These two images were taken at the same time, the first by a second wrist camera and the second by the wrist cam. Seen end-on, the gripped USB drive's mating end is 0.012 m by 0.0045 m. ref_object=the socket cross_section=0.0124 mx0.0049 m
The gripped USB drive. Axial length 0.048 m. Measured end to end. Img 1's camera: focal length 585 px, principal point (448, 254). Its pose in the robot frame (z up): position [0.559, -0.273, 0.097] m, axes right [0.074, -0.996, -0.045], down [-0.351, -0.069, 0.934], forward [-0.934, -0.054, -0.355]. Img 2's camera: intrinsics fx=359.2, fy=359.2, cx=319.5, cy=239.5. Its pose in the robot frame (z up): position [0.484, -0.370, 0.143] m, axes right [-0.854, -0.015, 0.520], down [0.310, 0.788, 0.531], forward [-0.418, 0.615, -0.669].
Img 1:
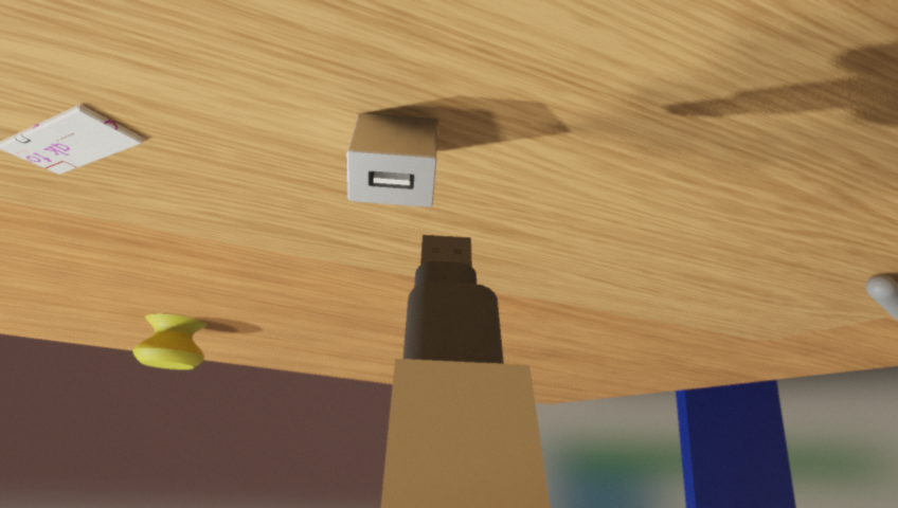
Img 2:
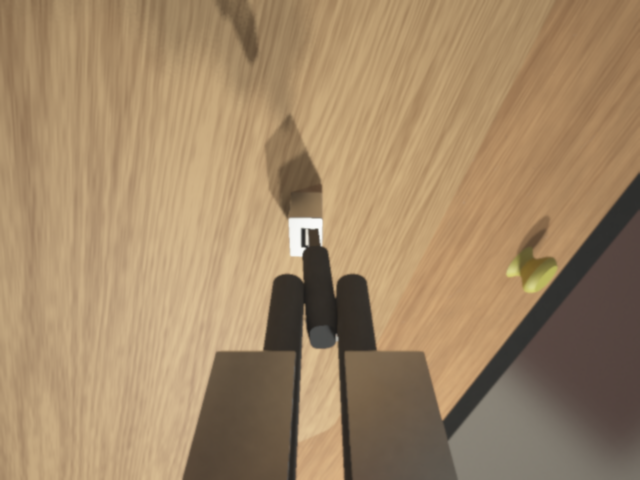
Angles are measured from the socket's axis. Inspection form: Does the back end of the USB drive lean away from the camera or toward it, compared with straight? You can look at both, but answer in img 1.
The back end leans 4° away from the camera.
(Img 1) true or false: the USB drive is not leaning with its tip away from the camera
true
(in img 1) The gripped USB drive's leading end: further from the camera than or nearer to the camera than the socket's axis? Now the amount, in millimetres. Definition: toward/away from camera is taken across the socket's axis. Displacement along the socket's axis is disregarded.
4 mm further
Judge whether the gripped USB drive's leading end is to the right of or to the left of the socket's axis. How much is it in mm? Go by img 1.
15 mm right
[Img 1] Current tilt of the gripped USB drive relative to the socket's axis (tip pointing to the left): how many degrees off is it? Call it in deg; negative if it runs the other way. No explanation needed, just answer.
0
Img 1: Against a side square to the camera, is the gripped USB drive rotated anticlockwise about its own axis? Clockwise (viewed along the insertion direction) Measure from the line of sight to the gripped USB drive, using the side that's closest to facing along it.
no
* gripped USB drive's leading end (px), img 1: (446, 242)
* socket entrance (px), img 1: (391, 180)
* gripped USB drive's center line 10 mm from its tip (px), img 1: (445, 270)
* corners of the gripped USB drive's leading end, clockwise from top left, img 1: (422, 233), (471, 236), (469, 250), (421, 247)
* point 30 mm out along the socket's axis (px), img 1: (381, 248)
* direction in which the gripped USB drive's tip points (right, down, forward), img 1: [0.01, -0.67, 0.74]
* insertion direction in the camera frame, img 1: [0.00, -0.62, 0.79]
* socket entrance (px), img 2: (305, 238)
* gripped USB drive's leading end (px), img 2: (313, 239)
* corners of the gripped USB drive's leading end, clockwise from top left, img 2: (307, 228), (318, 227), (318, 250), (308, 251)
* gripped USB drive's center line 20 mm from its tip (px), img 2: (316, 273)
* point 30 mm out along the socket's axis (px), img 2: (303, 282)
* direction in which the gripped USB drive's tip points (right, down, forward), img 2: [-0.08, -0.61, 0.79]
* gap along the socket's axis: 21 mm
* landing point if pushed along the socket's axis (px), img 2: (314, 211)
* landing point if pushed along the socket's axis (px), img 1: (446, 196)
